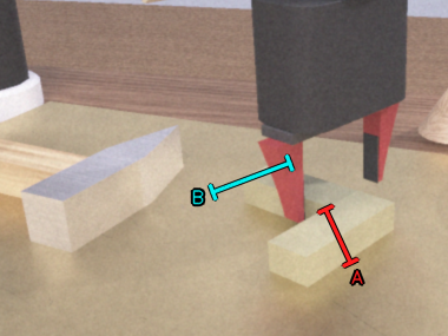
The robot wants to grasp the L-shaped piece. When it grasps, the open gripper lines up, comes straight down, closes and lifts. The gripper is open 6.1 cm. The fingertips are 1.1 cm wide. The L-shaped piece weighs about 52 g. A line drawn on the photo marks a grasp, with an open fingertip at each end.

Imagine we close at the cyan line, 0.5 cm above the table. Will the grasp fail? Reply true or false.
true
